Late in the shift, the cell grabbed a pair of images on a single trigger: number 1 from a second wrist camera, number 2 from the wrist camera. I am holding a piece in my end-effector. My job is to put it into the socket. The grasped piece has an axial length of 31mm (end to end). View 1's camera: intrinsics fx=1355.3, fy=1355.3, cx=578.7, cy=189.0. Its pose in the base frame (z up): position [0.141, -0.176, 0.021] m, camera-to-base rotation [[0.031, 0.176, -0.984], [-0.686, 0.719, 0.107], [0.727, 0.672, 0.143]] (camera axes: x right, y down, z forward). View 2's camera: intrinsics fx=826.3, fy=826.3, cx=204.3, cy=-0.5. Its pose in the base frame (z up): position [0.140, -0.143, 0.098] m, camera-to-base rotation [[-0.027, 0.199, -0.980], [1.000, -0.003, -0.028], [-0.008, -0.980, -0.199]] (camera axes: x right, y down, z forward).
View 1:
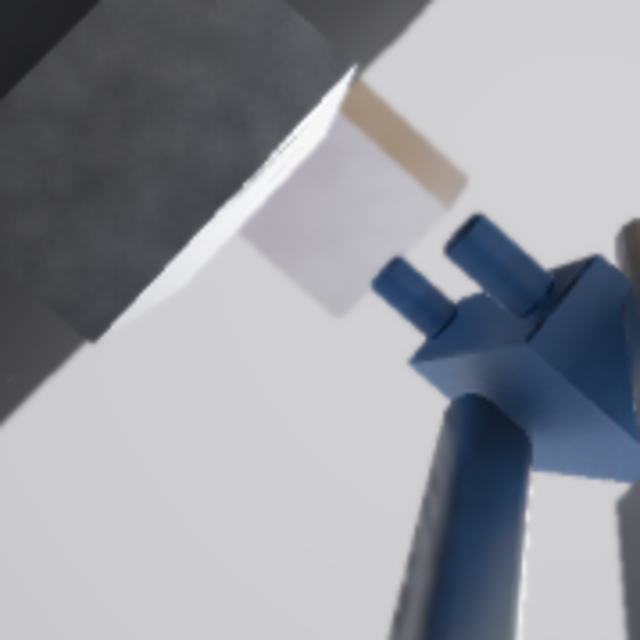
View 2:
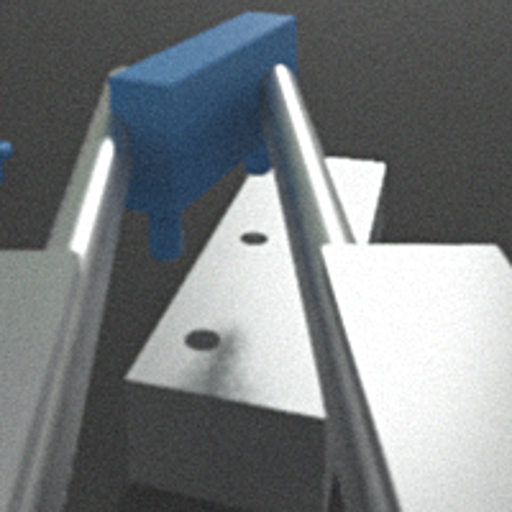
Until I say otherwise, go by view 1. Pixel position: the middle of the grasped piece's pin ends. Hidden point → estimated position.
(416, 251)
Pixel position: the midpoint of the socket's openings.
(285, 156)
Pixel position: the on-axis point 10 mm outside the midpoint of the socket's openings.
(357, 220)
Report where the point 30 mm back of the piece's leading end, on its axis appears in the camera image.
(626, 438)
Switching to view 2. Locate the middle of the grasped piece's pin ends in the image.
(217, 209)
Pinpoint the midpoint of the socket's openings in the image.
(231, 283)
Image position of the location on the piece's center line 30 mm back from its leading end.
(215, 45)
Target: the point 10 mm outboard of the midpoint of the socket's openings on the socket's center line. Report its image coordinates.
(231, 233)
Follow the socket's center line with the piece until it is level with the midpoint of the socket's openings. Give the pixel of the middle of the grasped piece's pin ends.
(217, 293)
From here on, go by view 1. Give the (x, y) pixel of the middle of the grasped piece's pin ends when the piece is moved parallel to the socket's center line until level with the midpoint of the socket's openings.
(295, 144)
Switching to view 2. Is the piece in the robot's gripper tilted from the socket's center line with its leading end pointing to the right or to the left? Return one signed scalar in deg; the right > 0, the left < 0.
0
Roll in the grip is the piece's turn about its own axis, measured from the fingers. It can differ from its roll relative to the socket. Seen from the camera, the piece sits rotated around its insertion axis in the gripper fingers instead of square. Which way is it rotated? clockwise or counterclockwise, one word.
clockwise
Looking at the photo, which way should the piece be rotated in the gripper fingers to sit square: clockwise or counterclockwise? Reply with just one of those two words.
counterclockwise
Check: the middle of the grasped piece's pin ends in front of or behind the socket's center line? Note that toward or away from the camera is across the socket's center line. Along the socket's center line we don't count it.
In front
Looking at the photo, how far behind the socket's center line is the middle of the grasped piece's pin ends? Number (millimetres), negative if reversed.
-3
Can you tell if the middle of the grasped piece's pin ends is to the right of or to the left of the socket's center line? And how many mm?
Left, 3 mm
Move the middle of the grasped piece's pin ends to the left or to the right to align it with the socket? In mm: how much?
Right, 3 mm
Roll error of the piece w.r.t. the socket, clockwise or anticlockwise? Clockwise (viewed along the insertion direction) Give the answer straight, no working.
Clockwise
